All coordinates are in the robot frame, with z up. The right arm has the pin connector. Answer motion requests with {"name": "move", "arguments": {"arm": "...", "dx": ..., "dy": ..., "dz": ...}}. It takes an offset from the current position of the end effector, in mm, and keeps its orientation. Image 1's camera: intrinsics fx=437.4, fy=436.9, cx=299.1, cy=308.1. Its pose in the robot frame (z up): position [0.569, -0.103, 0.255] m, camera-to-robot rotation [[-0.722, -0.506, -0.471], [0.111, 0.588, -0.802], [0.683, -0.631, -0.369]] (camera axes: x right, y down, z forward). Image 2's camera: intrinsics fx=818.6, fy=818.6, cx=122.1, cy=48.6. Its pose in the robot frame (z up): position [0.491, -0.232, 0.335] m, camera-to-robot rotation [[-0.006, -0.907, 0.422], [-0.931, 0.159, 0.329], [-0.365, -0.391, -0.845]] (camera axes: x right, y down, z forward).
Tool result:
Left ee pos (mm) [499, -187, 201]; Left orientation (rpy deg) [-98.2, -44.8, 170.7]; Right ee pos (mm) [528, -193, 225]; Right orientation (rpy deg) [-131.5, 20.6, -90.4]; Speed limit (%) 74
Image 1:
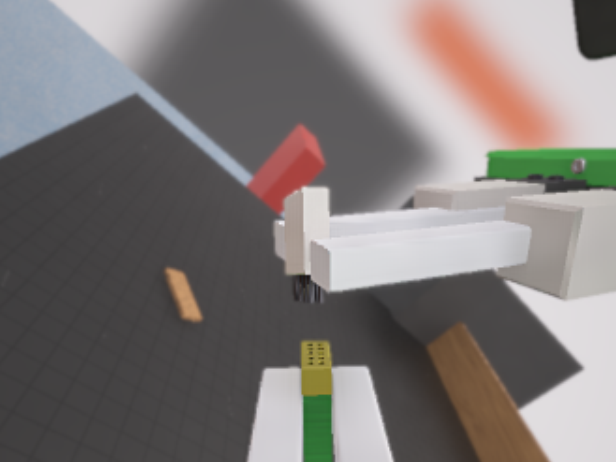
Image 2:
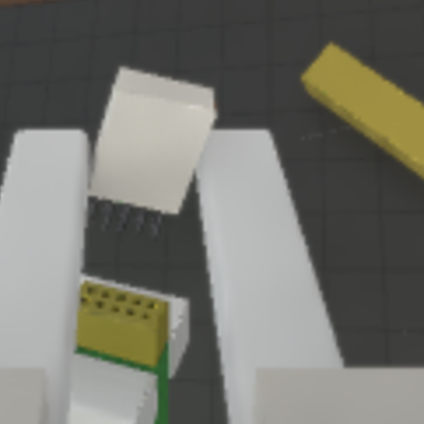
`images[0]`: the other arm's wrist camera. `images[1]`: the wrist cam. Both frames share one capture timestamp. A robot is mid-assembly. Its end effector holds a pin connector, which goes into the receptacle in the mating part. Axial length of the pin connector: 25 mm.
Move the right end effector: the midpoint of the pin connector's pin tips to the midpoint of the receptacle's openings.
{"name": "move", "arguments": {"arm": "right", "dx": -10, "dy": 4, "dz": -8}}

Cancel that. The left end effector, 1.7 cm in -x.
{"name": "move", "arguments": {"arm": "left", "dx": -17, "dy": 0, "dz": 0}}

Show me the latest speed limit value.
74%
